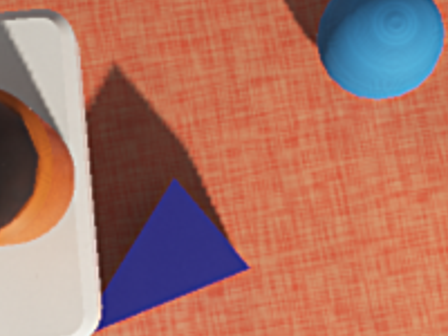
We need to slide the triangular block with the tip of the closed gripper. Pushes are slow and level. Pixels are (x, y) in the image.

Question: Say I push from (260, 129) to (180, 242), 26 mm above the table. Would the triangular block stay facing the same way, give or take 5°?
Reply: Yes
